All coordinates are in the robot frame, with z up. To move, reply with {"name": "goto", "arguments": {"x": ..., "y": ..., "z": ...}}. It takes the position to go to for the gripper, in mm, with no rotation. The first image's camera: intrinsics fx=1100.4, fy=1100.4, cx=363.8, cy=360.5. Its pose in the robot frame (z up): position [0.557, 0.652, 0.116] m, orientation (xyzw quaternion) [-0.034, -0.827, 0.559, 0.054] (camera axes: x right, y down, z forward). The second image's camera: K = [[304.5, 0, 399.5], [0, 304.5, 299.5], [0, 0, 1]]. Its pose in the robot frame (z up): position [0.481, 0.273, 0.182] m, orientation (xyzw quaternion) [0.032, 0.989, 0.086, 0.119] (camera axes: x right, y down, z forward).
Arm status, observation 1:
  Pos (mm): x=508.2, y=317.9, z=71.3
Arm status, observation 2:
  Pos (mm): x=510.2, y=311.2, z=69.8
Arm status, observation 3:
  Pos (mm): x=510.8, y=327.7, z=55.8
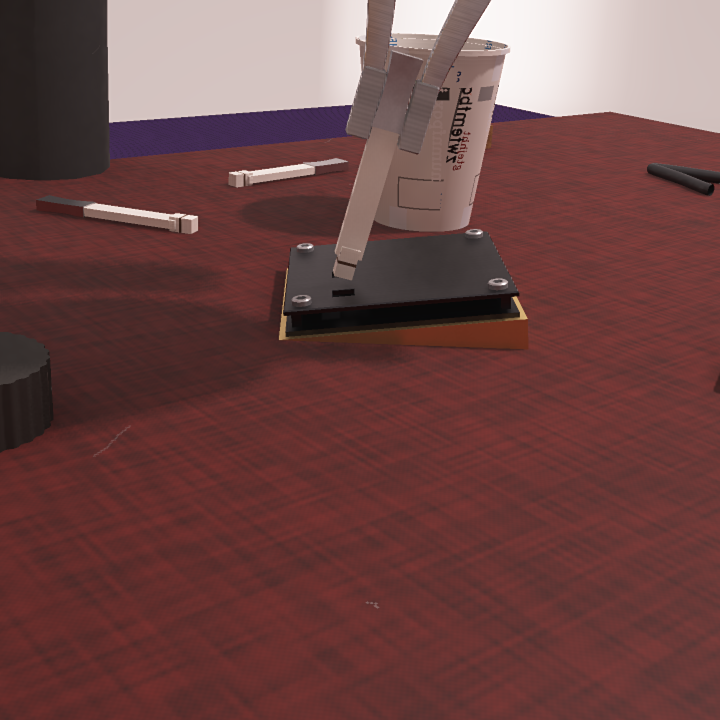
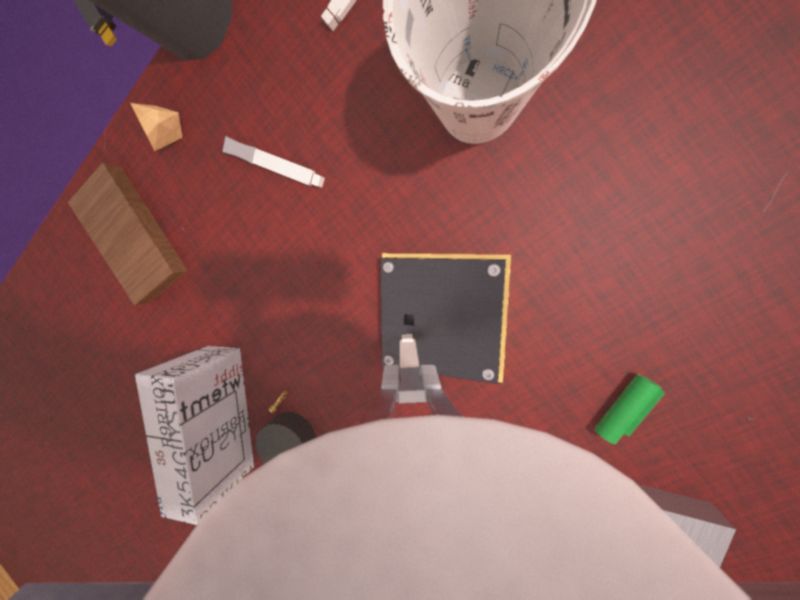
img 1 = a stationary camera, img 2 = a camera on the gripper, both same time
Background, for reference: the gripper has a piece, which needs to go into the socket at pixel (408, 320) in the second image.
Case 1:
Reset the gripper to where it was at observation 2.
{"name": "goto", "arguments": {"x": 510.2, "y": 311.2, "z": 69.8}}
